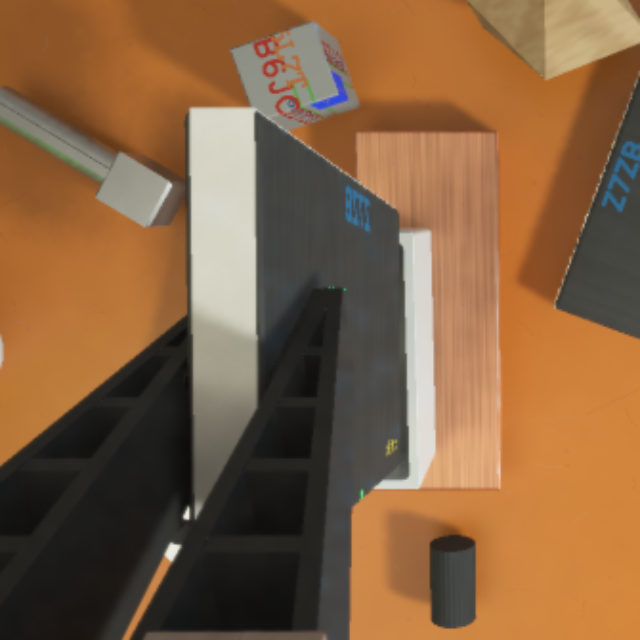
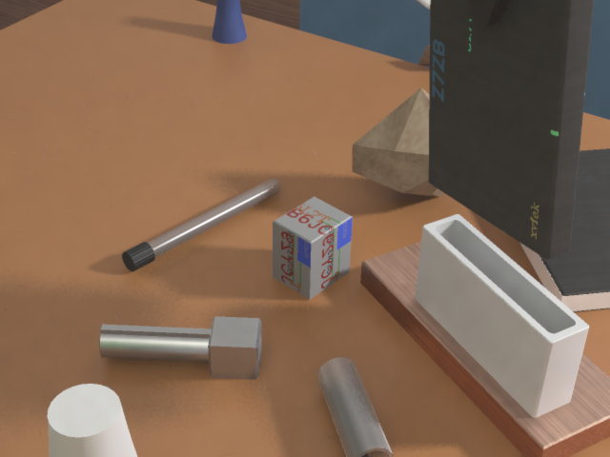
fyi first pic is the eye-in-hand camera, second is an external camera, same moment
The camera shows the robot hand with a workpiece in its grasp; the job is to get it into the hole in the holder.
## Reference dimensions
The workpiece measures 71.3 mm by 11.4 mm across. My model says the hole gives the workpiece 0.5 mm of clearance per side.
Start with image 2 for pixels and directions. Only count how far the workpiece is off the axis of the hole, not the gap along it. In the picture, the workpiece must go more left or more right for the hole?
More right
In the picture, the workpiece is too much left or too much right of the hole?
Too much left
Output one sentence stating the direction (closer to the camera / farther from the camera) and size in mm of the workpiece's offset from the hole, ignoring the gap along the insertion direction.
The workpiece is 9.0 mm farther from the camera.
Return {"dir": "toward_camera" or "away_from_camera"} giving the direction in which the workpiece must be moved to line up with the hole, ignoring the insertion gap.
{"dir": "toward_camera"}
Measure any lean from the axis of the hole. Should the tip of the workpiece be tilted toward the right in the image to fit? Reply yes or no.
no
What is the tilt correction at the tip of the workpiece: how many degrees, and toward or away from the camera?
5° away from the camera
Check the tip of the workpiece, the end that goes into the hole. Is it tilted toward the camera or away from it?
Toward the camera
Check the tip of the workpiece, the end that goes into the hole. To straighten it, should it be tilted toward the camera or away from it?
Away from it
